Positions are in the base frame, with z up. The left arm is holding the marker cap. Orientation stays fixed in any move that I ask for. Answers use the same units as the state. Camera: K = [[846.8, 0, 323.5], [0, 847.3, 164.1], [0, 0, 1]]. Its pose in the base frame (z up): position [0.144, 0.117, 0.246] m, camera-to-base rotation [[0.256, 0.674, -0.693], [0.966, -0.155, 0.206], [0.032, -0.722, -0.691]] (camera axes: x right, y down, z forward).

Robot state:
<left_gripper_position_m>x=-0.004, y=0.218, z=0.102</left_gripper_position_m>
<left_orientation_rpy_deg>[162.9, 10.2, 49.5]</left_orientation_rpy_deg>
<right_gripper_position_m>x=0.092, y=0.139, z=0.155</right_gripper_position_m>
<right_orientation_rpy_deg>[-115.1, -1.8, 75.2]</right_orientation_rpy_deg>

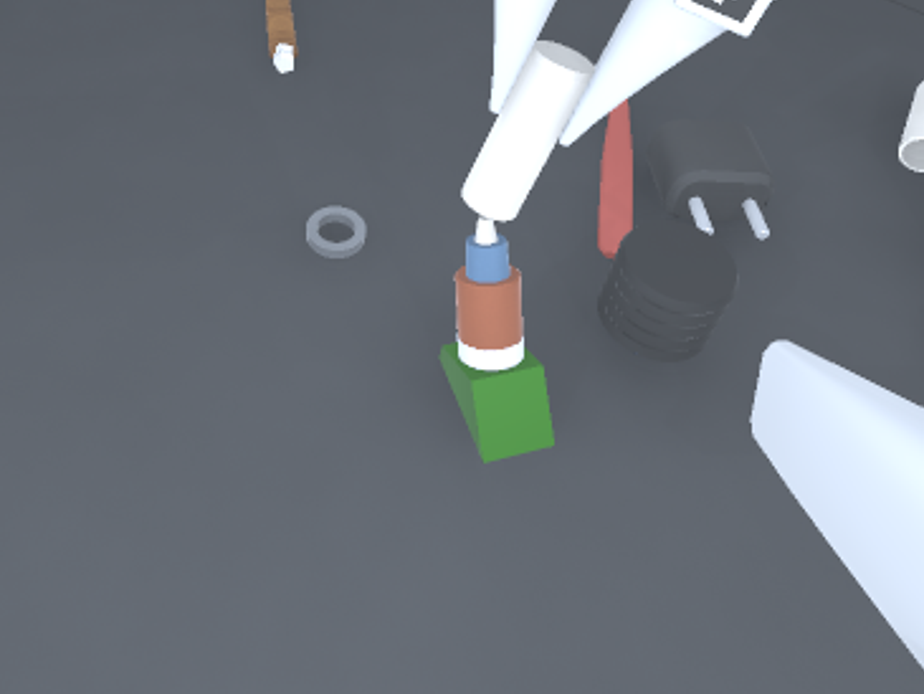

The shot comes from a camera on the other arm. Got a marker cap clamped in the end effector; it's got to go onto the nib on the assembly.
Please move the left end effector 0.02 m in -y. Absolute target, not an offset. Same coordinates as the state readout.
x=-0.004, y=0.198, z=0.102
